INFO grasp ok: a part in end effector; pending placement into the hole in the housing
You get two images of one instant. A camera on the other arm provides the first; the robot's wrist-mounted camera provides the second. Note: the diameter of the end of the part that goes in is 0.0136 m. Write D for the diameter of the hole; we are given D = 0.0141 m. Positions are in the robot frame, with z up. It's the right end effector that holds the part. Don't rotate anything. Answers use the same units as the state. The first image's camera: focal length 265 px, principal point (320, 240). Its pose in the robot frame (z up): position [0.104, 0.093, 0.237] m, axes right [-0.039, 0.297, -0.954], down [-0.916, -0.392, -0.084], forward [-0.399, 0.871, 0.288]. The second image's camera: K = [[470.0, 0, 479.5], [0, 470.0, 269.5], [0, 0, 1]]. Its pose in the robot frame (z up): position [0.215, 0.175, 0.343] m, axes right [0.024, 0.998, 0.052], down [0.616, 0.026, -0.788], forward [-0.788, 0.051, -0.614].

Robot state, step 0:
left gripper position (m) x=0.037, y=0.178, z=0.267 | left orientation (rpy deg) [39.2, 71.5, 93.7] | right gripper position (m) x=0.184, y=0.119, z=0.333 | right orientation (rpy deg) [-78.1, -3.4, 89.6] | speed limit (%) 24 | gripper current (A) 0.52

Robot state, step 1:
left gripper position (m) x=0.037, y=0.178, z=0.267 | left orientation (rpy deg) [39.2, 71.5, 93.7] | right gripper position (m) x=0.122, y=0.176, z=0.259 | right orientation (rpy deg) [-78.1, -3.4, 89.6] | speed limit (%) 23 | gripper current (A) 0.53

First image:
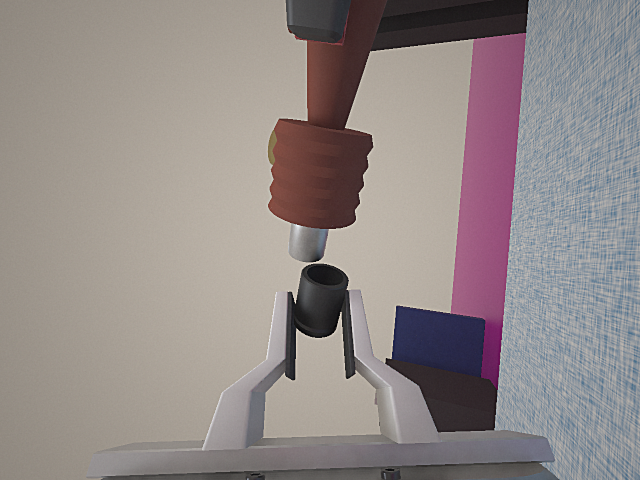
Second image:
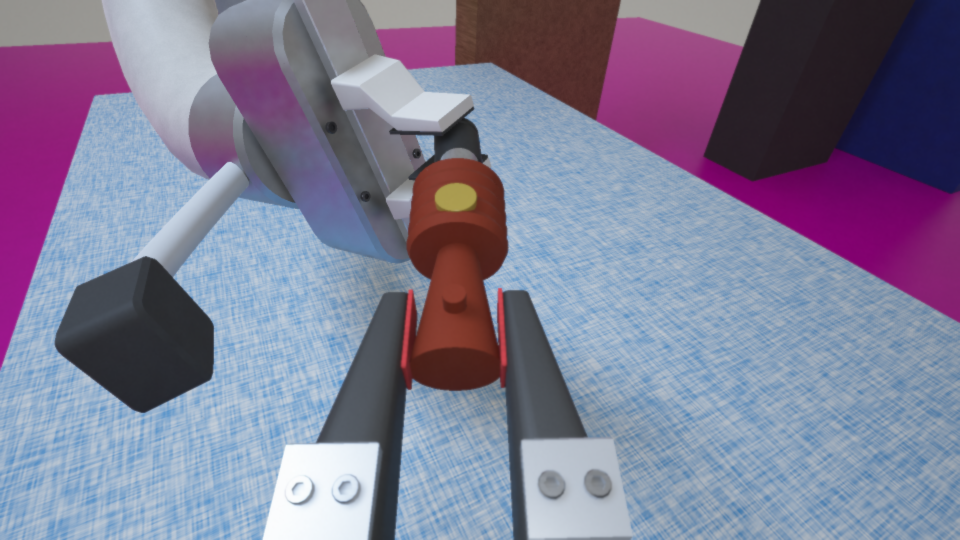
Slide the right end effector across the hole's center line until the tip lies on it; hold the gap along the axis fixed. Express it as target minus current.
x=-0.002, y=0.001, z=-0.009

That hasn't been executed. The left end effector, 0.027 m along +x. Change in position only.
x=0.027, y=0.000, z=0.000
